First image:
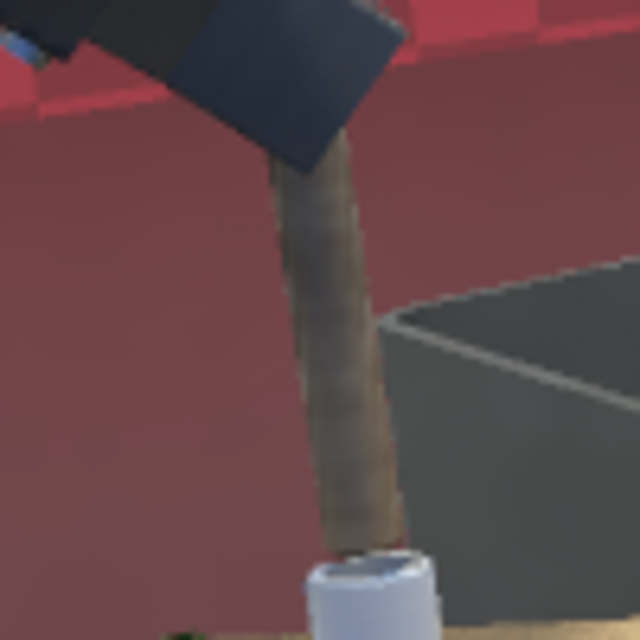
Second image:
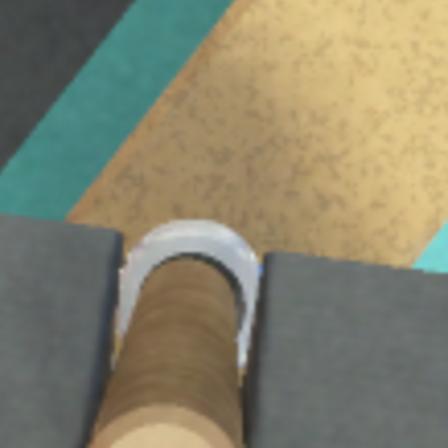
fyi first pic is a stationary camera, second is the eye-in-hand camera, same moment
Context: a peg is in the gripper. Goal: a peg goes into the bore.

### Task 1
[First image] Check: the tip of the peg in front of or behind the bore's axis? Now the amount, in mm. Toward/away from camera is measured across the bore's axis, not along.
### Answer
0.4 mm behind

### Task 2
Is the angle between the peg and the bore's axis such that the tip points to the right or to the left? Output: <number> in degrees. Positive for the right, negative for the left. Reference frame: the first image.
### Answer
0
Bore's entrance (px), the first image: (367,567)
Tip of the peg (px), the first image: (365,548)
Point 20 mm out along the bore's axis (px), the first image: (332,334)
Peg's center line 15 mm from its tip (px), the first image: (339,373)
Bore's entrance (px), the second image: (190,307)
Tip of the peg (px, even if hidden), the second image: (185,307)
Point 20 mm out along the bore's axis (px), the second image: (188,349)
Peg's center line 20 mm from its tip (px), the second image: (180,350)
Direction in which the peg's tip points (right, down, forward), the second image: [0.01, 0.11, 0.99]
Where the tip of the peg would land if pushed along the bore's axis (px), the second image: (186,305)
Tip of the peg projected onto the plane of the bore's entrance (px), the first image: (368,566)
